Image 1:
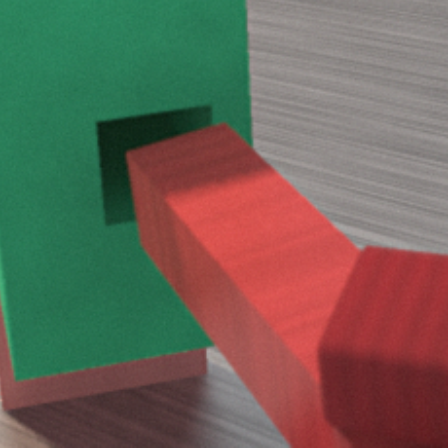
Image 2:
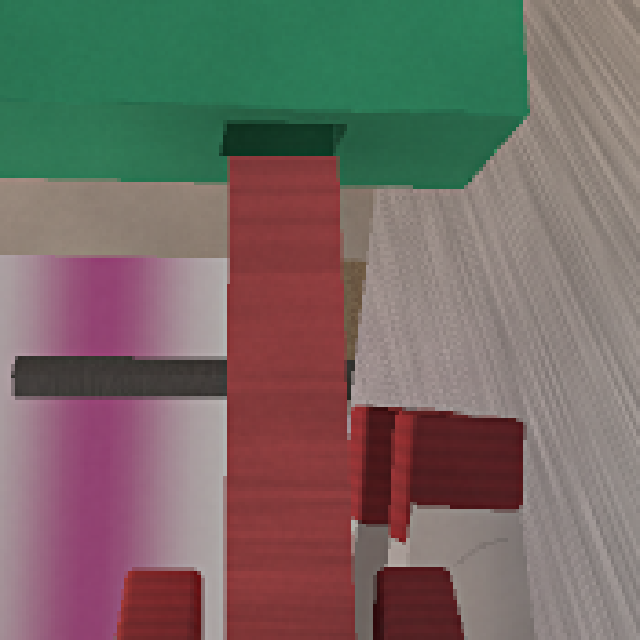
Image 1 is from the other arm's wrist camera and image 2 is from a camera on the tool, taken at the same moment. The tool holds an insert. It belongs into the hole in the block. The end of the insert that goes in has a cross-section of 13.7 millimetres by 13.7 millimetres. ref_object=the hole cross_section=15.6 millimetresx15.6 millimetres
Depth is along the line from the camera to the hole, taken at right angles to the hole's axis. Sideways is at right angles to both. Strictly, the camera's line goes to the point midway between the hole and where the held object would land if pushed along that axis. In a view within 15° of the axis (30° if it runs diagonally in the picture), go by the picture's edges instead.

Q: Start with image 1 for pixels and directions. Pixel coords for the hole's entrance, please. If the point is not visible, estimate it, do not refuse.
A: (157, 165)

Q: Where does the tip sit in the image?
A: (181, 182)

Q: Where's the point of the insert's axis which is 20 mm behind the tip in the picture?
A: (248, 258)

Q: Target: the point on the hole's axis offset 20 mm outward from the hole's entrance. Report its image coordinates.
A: (194, 242)

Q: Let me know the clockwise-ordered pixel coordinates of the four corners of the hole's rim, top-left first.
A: (95, 121), (211, 104), (217, 207), (105, 226)

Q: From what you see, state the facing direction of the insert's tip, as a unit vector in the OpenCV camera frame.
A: [-0.32, -0.29, 0.90]

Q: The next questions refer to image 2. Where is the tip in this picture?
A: (282, 177)

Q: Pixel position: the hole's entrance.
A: (281, 140)

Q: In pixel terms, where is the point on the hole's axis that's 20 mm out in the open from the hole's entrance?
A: (281, 289)

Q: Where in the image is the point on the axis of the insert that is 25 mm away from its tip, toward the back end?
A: (284, 364)

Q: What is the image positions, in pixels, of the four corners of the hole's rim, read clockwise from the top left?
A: (225, 120), (348, 124), (332, 159), (220, 156)

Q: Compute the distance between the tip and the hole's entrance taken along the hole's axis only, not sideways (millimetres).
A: 5.5

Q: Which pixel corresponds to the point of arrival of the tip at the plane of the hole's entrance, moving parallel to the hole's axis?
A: (282, 136)

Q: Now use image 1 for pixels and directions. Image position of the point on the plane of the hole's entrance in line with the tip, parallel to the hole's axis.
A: (172, 163)

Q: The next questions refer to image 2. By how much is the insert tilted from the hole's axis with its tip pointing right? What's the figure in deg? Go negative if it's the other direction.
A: -1

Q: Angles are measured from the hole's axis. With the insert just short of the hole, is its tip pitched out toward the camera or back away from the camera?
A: Back away from the camera

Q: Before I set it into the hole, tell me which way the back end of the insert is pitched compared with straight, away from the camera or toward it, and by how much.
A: Toward the camera by 9°

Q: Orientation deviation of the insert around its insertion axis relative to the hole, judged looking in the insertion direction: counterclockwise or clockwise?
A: counterclockwise

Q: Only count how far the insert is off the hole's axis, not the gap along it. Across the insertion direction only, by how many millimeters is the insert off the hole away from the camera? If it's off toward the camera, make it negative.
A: -1.9 mm
